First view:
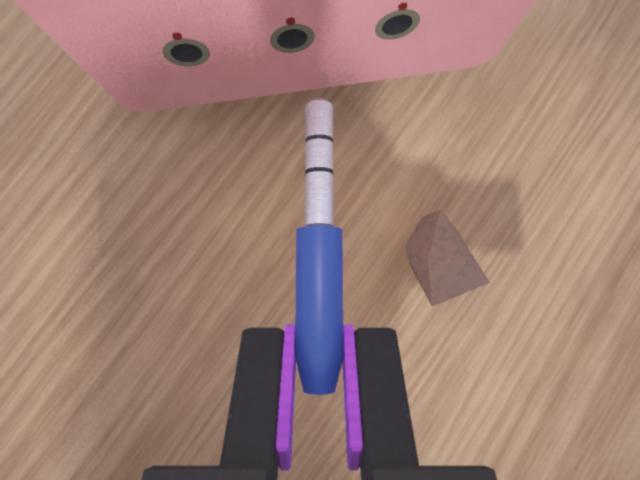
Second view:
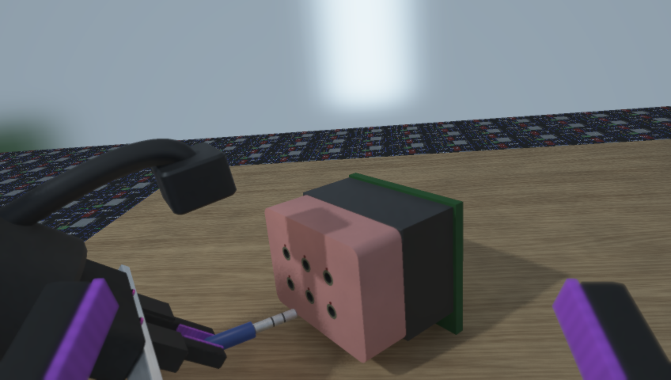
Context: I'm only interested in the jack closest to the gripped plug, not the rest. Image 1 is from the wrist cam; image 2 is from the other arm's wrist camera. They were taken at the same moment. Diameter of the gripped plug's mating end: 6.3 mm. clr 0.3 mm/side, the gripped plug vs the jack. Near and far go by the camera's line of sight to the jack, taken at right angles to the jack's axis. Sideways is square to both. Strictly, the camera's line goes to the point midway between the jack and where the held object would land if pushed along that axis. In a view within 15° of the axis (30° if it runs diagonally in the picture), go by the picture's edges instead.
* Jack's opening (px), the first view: (292, 39)
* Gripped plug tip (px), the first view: (319, 103)
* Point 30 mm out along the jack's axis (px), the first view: (310, 164)
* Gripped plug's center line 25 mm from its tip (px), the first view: (319, 207)
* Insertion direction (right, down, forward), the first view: [-0.14, -0.98, 0.14]
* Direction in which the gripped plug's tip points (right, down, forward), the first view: [0.00, -0.99, 0.14]
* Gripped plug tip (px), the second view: (296, 312)
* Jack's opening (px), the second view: (309, 296)
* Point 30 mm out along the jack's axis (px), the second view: (271, 315)
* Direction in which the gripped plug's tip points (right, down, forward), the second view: [0.87, -0.23, 0.45]
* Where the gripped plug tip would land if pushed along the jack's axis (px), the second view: (313, 303)
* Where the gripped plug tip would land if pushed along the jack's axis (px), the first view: (310, 46)
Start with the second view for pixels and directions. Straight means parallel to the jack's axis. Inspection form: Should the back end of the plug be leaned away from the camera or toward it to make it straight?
The back end should be leaned 6° toward the camera.
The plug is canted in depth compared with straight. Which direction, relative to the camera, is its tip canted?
Toward the camera
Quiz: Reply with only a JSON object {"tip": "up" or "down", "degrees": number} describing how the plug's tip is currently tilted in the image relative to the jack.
{"tip": "down", "degrees": 5}
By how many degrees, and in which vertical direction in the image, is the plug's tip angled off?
5° down
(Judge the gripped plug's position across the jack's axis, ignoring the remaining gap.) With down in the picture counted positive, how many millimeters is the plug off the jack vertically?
5.3 mm
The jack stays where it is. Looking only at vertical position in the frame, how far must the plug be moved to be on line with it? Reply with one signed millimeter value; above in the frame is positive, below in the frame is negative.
+5.3 mm
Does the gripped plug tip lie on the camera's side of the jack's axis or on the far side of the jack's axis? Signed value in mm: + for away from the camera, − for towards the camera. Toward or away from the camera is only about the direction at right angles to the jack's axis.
-1.2
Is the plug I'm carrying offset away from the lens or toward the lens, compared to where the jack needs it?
It's offset toward the lens.
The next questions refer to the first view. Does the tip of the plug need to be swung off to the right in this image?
No.
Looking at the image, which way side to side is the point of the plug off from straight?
Right
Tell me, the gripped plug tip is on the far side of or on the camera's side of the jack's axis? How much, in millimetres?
3.8 mm to the far side
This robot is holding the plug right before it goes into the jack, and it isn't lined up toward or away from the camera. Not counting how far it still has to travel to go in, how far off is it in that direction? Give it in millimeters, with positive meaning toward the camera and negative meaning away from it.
-3.8 mm
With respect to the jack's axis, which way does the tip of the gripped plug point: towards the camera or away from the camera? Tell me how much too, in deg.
1° away
